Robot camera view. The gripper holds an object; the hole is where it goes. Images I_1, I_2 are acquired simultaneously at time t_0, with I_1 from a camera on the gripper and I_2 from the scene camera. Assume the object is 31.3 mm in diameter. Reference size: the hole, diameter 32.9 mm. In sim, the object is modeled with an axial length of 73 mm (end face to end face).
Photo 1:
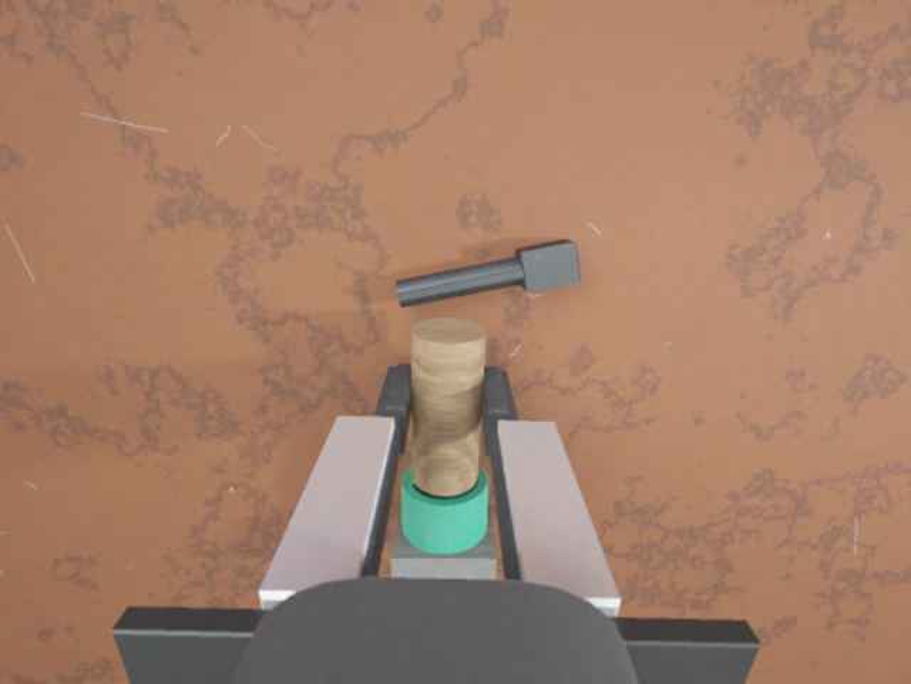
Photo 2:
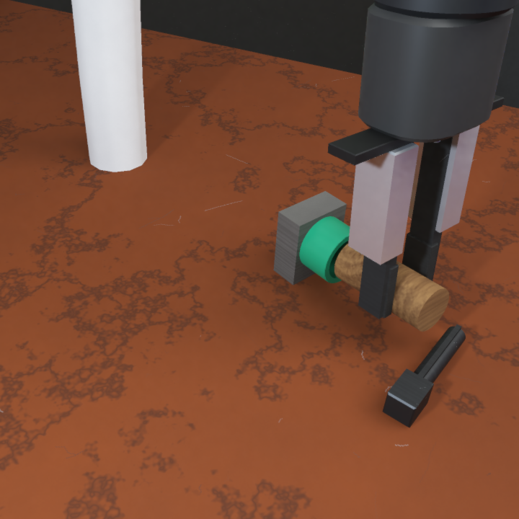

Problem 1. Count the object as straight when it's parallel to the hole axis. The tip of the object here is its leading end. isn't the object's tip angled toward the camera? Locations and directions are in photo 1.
no
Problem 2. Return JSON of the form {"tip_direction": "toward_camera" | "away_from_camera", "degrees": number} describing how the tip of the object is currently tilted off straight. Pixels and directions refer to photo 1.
{"tip_direction": "away_from_camera", "degrees": 5}
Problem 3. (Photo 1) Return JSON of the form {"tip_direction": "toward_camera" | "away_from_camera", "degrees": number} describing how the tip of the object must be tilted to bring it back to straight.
{"tip_direction": "toward_camera", "degrees": 5}
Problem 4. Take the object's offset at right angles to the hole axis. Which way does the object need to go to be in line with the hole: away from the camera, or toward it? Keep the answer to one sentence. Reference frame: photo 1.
It needs to go away from the camera.
